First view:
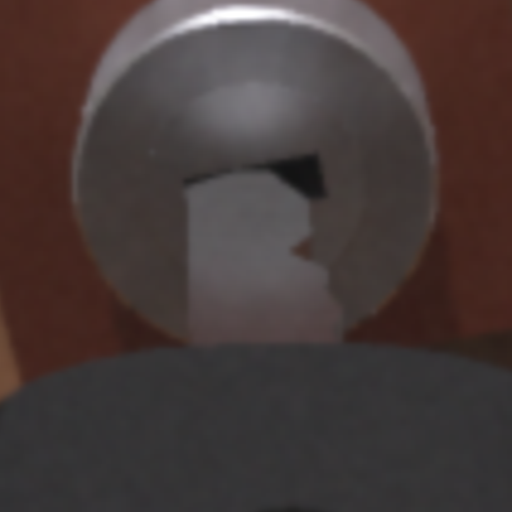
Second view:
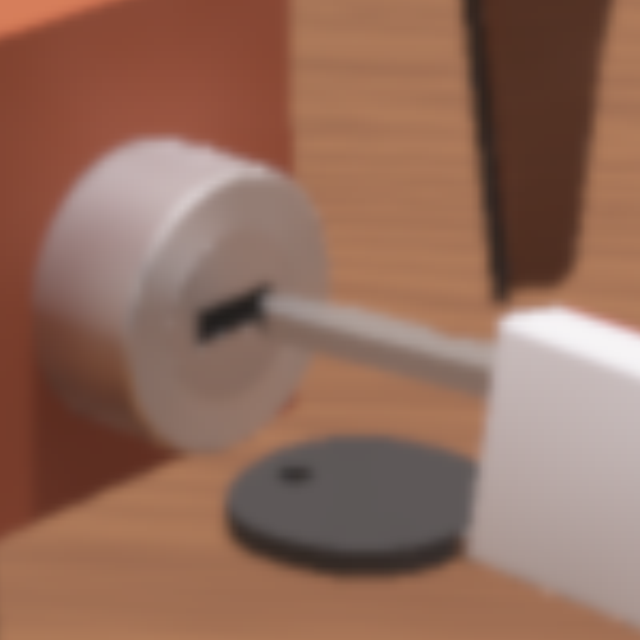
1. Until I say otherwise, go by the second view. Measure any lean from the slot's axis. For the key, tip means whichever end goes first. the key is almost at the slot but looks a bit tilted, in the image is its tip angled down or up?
its tip is angled down.
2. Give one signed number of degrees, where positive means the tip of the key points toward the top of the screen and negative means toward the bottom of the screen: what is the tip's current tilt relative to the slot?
-3
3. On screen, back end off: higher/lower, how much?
Higher, 3°
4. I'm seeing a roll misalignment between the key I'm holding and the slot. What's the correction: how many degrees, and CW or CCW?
12° CCW
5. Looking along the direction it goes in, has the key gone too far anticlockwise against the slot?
No
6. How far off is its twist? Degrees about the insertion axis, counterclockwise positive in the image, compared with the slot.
-12
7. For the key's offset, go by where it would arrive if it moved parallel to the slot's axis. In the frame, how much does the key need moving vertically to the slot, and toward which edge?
1.1 mm, toward the bottom edge
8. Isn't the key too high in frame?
Yes
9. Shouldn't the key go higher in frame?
No
